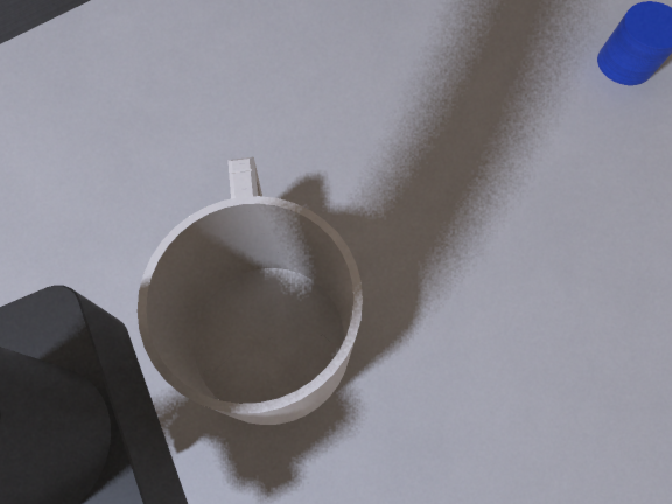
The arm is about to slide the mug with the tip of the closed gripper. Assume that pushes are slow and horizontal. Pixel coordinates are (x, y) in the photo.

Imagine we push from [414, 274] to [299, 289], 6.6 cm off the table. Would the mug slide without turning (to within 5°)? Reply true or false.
true
